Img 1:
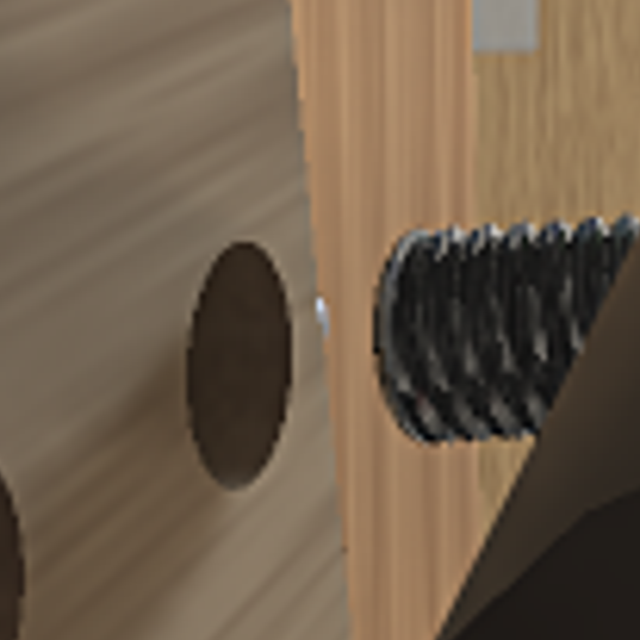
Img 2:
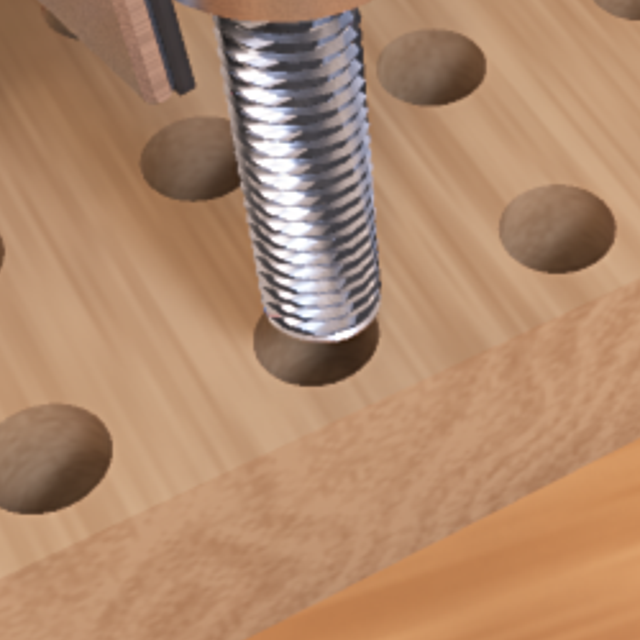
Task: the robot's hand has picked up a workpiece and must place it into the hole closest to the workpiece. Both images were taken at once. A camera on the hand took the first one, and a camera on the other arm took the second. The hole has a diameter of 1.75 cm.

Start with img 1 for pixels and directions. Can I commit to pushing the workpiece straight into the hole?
Not yet. Swing the workpiece's back end 4° toward the bottom of the picture and 3° further from the camera, pivoting on its tip. Shift the workpiece 2.0 mm toward the bottom of the picture and 3.1 mm nearer to the camera. Then slide it straight in.
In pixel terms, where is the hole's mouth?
[242, 365]
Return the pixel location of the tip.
[414, 337]
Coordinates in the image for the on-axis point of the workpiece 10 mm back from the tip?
[551, 328]
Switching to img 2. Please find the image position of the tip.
[322, 301]
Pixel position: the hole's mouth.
[316, 336]
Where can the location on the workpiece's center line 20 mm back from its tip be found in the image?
[309, 193]
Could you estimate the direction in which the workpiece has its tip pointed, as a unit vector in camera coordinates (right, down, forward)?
[-0.12, 0.59, 0.80]
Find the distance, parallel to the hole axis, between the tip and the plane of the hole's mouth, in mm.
11.0 mm
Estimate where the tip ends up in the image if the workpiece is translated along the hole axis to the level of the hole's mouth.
[333, 350]
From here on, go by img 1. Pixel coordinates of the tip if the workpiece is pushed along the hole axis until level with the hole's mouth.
[261, 336]
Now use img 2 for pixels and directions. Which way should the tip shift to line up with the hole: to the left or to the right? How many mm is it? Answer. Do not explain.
1.9 mm left
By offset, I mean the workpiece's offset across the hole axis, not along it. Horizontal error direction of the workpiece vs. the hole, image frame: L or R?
R
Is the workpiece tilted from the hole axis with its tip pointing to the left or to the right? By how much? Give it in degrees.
4° left
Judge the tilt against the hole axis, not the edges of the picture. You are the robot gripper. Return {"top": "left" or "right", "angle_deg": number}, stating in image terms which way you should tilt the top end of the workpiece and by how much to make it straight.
{"top": "left", "angle_deg": 4}
